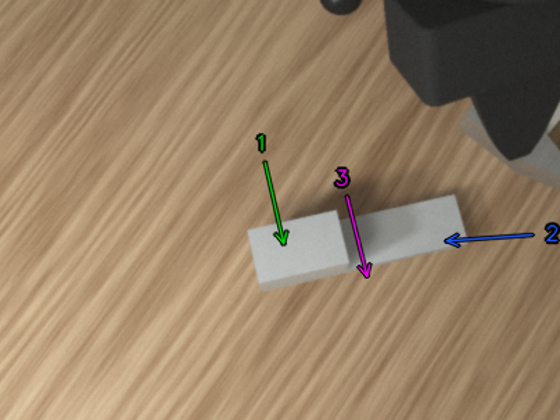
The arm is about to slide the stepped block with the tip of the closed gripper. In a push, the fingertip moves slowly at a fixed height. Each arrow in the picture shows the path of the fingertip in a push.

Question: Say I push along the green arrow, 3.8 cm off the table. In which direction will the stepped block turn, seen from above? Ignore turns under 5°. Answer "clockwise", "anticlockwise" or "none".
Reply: anticlockwise
